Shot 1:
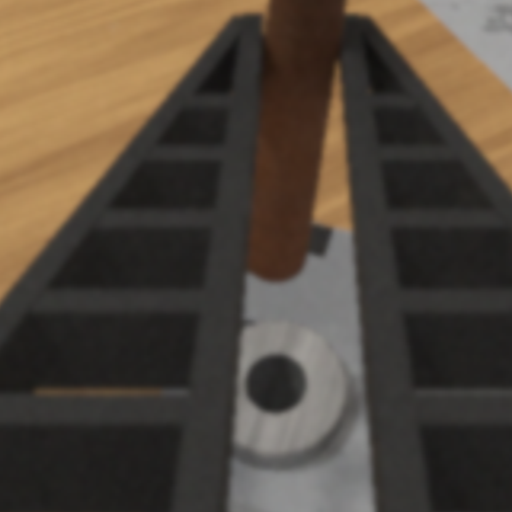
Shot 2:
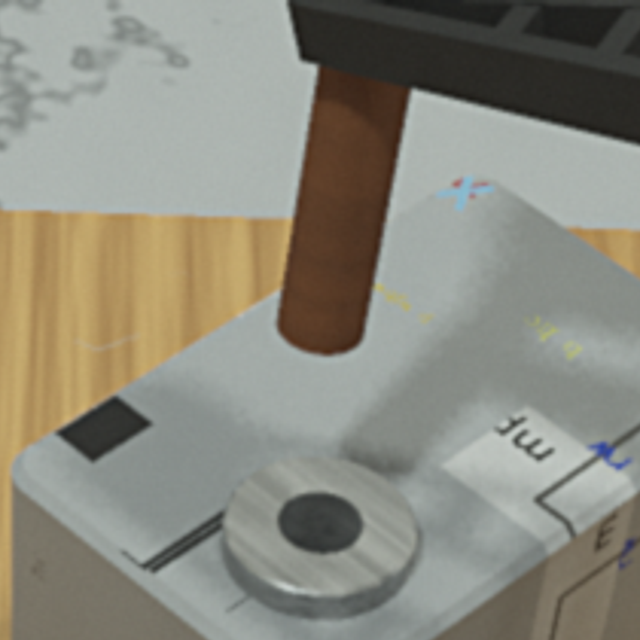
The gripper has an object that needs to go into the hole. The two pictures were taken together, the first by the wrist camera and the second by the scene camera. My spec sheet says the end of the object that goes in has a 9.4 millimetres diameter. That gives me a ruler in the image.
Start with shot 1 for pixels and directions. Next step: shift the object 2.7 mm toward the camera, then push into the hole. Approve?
No. Swing the object's upper end 6 degrees left, pivoting on its tip. Then make that move, and slide it straight in.
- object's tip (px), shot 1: (274, 253)
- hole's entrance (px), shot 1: (276, 383)
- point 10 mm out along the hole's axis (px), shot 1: (275, 343)
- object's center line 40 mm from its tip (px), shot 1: (301, 48)
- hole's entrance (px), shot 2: (320, 522)
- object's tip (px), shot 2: (320, 327)
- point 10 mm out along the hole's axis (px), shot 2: (328, 457)
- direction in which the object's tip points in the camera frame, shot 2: [-0.10, 0.62, 0.78]
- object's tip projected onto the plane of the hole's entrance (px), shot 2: (299, 513)
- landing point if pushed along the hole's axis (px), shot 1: (276, 366)
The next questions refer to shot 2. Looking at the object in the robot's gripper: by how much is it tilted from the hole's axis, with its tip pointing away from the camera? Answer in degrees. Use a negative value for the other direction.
-5
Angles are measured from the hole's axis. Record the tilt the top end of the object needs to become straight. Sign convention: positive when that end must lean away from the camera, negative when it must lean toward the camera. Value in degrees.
-5°
